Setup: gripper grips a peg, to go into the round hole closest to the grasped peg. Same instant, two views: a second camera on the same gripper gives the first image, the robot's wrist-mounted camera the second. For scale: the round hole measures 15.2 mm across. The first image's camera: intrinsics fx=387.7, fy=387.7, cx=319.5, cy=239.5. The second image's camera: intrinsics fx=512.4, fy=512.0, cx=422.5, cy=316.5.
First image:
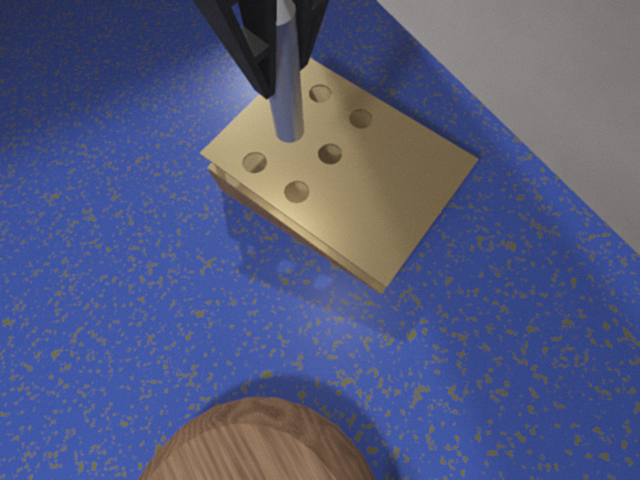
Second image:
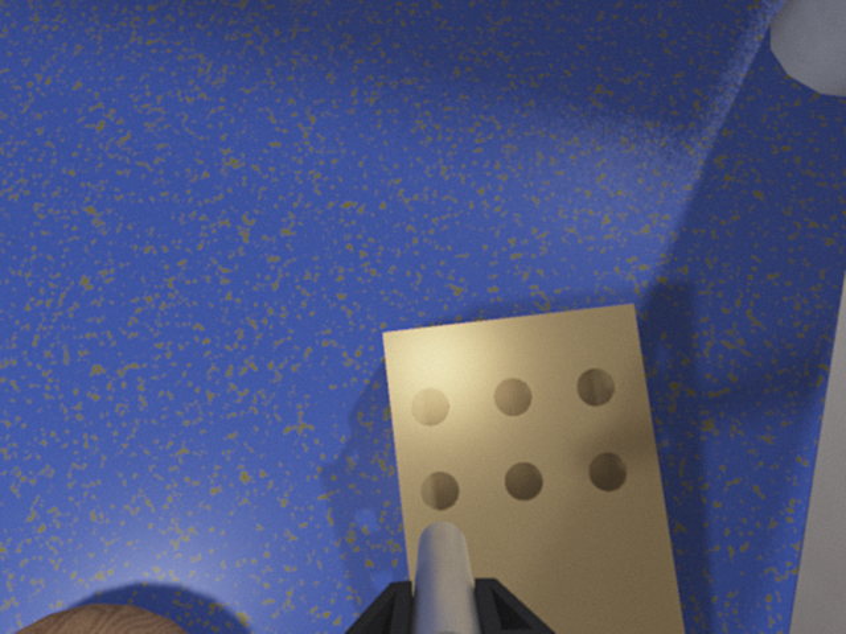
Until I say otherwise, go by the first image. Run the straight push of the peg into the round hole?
Yes. It's lined up and straight, so push it straight in.
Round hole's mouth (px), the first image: [296, 191]
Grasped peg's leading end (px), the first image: [289, 130]
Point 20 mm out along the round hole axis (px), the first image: [294, 175]
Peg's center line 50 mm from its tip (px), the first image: [277, 38]
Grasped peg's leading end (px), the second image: [442, 546]
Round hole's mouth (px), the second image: [440, 491]
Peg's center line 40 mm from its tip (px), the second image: [444, 614]
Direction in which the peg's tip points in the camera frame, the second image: [0.02, 0.10, 0.99]
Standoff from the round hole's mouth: 61.0 mm
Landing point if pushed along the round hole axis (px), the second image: [440, 491]
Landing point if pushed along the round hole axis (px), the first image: [297, 192]
